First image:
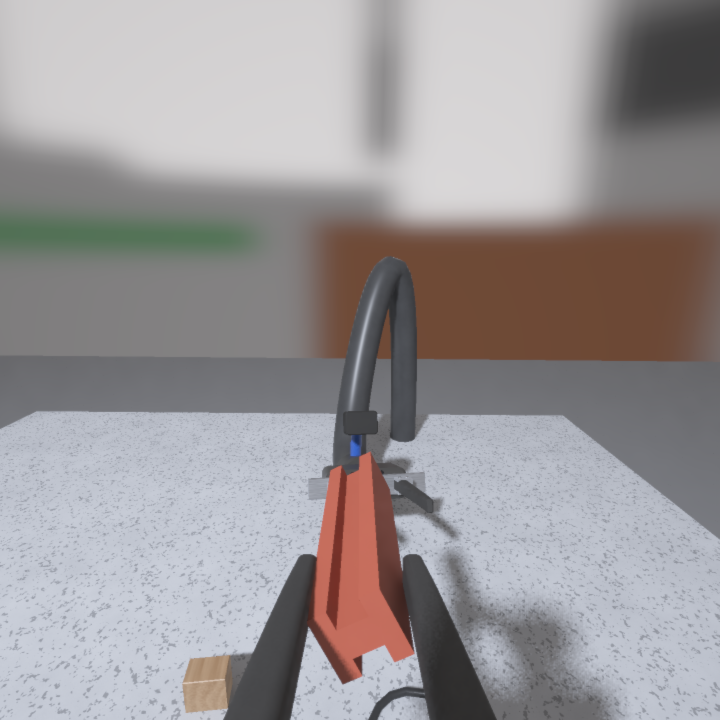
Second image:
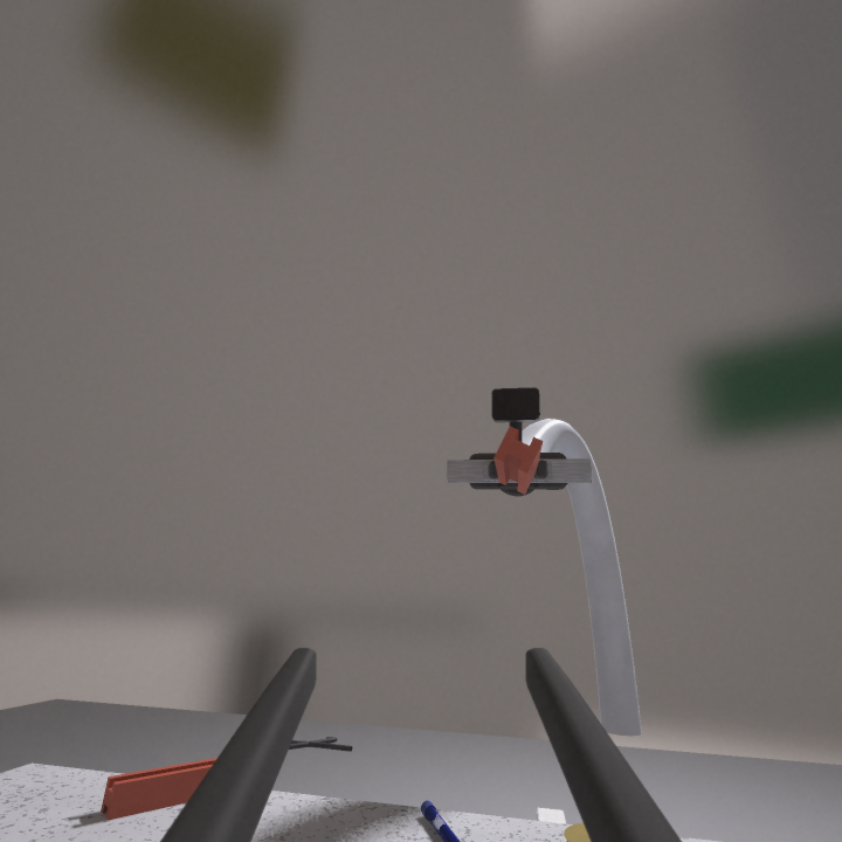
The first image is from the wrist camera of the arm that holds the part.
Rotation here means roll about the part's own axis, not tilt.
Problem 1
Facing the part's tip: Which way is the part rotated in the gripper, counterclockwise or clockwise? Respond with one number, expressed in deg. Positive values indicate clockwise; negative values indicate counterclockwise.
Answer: 26
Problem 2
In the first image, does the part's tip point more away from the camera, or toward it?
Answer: away
